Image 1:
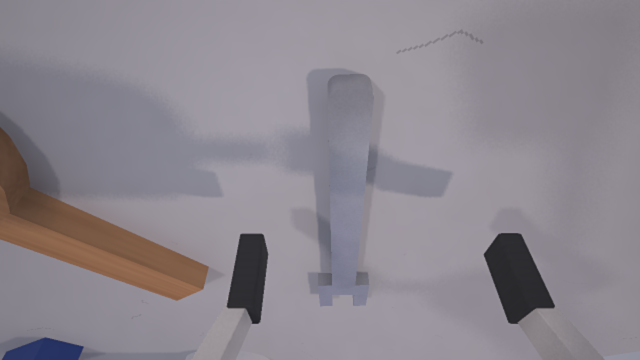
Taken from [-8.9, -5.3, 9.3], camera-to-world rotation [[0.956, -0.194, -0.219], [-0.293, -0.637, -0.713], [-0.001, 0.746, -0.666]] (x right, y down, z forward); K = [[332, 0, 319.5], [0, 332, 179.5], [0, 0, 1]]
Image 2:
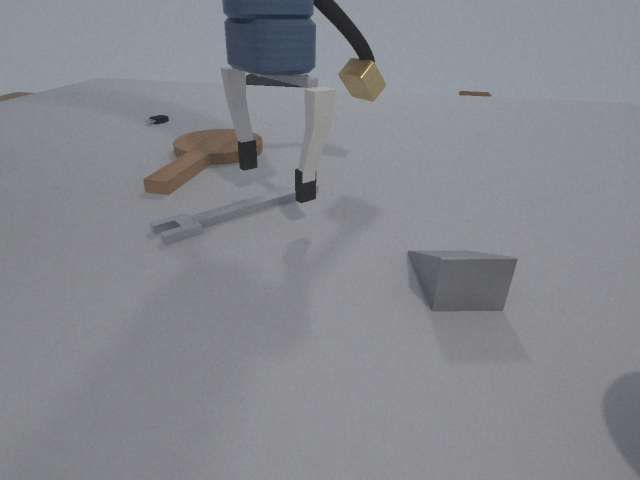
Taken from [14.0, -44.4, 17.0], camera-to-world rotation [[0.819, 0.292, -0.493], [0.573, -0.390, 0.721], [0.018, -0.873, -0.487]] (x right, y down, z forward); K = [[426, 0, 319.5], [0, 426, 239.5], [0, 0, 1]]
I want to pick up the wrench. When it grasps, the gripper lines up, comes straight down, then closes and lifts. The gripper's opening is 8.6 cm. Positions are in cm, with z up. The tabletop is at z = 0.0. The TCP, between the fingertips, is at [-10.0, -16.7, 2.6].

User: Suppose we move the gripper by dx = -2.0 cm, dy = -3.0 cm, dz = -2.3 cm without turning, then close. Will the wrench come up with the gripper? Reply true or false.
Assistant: true
